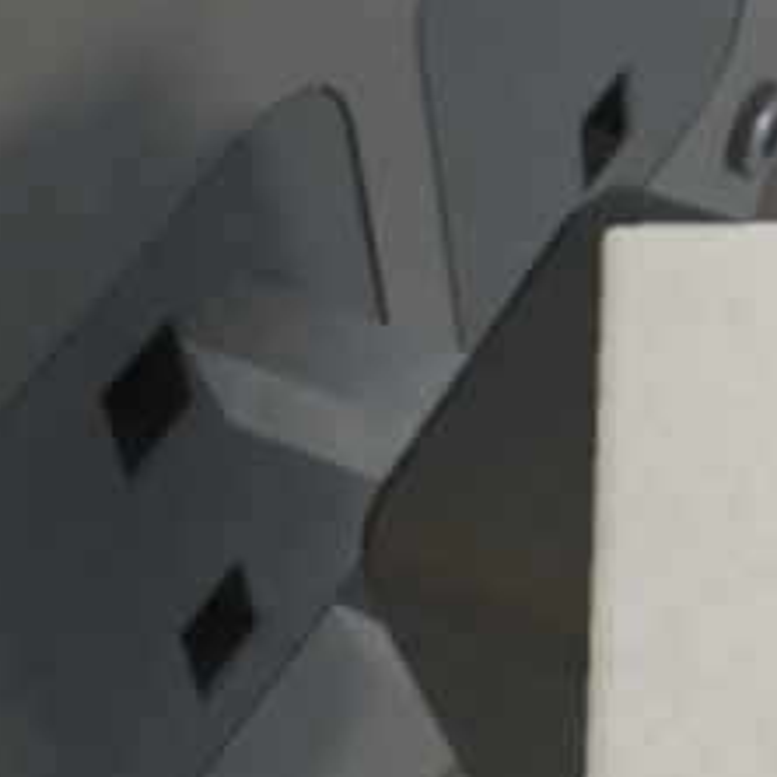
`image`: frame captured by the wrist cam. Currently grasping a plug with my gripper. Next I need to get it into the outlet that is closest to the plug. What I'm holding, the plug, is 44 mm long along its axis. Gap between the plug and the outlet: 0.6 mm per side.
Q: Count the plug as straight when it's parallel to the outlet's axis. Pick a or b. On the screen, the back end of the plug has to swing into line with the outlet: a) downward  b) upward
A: a
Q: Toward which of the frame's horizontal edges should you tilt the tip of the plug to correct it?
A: Toward the top edge
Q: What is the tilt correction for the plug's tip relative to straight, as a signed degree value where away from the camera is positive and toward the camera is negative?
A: -9°
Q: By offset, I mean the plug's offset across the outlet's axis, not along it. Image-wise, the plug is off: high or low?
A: High
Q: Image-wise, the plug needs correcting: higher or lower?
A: Lower
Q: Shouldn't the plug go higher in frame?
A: No
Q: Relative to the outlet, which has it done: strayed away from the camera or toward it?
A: toward
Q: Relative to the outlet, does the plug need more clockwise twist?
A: Yes.
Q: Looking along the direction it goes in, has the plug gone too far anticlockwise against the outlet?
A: Yes
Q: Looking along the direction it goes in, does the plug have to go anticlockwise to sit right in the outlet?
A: No
